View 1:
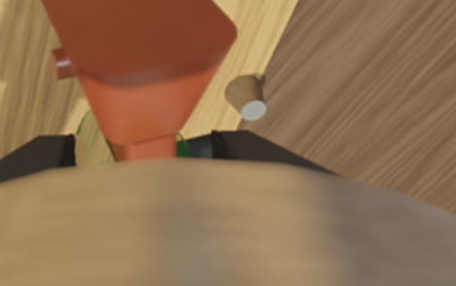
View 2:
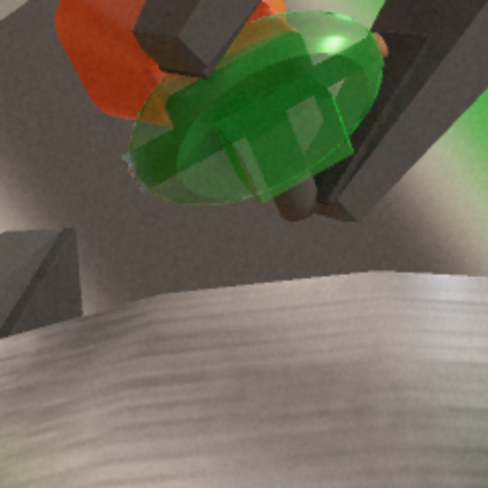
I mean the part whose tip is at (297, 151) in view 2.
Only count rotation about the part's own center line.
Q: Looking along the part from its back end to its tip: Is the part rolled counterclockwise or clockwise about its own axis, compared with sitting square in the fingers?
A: counterclockwise
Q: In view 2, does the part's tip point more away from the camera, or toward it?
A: toward
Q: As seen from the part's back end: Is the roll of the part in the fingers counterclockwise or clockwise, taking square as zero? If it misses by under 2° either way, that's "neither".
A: counterclockwise
